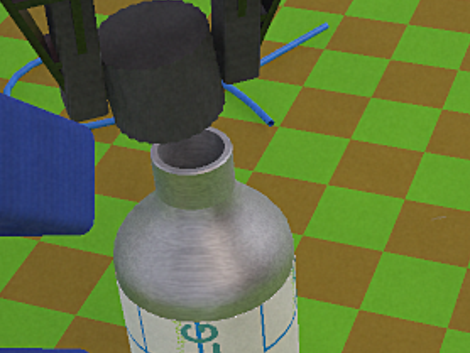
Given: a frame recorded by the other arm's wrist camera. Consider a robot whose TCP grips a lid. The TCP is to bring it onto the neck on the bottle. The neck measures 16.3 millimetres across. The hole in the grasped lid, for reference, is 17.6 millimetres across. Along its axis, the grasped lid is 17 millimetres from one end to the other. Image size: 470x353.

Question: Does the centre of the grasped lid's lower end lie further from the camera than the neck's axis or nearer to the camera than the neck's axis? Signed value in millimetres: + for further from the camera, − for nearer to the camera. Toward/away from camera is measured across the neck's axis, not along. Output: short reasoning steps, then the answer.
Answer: Bottom at (169, 107), neck at (191, 148)
Gap along the axis ≈ 11.8 mm
Pushed straight on, it lands at (176, 156)
Its miss has a component of 6.9 px nearer to the camera
Scale that way ≈ 3.05 px/mm
Offset = 6.9 / 3.05 = 2.3 mm
Final answer: -2.3
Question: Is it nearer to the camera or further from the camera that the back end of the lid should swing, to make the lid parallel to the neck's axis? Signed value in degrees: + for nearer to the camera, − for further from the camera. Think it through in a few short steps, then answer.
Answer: Bottom at (169, 107)
10 mm back along its center line: (158, 64)
If it were straight, that would be at (163, 61)
The difference has a component of 1.7 px nearer to the camera
At about 2.97 px/mm, that's 1.7 / 2.97 = 0.6 mm
Its back end leans asin(0.6 / 10) = 3° that way, so its bottom points further from the camera
Final answer: -3
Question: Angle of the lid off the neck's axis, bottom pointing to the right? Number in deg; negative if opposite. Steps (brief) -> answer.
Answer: Bottom at (169, 107)
10 mm back along its center line: (158, 64)
If it were straight, that would be at (163, 61)
The difference has a component of 5.6 px to the left
At about 5.52 px/mm, that's 5.6 / 5.52 = 1.0 mm
Its back end leans asin(1.0 / 10) = 6° that way, so its bottom points to the right
Final answer: 6
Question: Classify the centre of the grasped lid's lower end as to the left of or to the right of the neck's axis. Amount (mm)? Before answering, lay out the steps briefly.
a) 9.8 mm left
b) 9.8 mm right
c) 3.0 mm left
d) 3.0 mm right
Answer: Bottom at (169, 107), neck at (191, 148)
Gap along the axis ≈ 11.8 mm
Pushed straight on, it lands at (176, 156)
Its miss has a component of 15.4 px to the left
Scale that way ≈ 5.09 px/mm
Offset = 15.4 / 5.09 = 3.0 mm
Final answer: c
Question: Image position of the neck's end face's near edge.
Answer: (194, 173)
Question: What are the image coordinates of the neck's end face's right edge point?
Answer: (231, 143)
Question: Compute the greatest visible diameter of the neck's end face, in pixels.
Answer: 82
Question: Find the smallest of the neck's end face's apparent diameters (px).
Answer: 49
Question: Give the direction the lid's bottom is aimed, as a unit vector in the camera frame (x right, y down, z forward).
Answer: [0.12, 0.66, 0.75]
